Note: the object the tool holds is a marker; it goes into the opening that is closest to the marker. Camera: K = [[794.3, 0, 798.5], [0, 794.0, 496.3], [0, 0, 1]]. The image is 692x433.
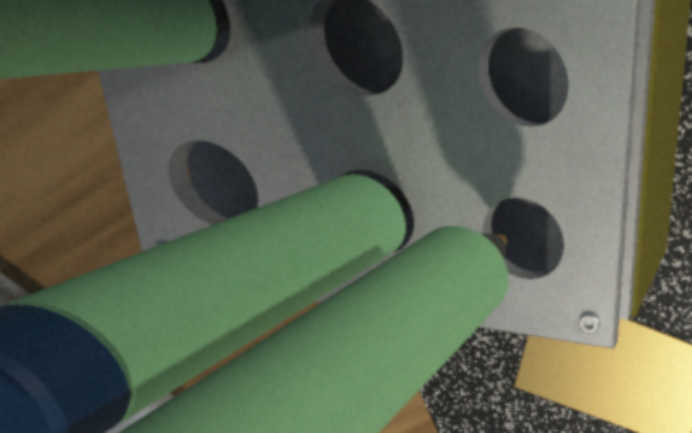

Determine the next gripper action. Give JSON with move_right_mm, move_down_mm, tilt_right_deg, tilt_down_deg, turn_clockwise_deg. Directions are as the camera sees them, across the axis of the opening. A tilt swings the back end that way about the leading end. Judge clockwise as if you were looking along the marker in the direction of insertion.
{"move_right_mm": 2.9, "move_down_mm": 1.2, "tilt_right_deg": 0, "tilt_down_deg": 0, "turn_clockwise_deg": 0}
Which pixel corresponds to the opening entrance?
[523, 239]
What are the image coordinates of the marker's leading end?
[502, 238]
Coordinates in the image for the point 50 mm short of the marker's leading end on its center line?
[404, 320]
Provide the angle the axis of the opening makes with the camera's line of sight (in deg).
22°
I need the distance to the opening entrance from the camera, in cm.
18.6 cm
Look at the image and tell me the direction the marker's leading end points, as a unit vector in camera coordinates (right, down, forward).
[-0.02, -0.52, 0.85]
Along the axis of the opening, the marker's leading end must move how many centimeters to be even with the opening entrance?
0.43 cm
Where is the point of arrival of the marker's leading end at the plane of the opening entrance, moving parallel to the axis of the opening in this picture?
[508, 233]
